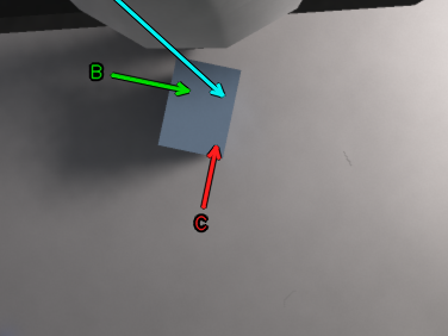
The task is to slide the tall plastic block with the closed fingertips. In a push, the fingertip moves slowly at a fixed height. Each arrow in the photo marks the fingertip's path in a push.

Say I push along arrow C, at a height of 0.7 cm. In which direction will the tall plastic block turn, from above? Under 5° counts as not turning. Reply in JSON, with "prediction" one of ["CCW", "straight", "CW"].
{"prediction": "CCW"}
